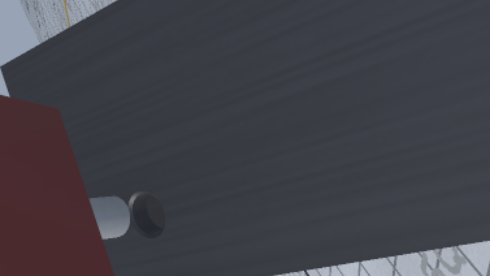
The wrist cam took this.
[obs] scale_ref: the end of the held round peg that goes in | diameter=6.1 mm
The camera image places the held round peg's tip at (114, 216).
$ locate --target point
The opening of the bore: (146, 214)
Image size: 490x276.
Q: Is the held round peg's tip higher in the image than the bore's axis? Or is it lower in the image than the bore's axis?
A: higher
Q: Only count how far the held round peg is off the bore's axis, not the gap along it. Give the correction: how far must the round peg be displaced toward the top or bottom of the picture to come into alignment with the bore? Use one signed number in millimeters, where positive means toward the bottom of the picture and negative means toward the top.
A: +1 mm
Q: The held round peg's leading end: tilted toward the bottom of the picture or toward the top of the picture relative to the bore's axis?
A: down
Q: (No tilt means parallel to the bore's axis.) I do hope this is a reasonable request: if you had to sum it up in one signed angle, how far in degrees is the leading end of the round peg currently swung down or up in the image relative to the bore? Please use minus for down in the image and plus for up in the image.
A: -9°
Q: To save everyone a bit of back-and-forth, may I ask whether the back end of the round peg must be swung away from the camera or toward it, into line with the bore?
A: Away
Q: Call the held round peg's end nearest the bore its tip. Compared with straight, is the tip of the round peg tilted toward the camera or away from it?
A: The tip is tilted 5° away from the camera.
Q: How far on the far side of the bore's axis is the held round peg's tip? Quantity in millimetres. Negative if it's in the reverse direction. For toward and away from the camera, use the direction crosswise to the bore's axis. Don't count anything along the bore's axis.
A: 2
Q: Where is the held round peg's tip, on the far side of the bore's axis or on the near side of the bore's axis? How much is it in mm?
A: far side, 2 mm
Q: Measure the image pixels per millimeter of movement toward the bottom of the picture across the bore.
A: 6.8
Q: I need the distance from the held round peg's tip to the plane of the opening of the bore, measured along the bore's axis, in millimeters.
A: 4 mm
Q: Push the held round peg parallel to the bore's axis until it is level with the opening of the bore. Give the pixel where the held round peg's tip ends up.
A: (133, 209)
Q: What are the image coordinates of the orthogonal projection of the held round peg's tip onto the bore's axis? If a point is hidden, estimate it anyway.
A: (127, 221)
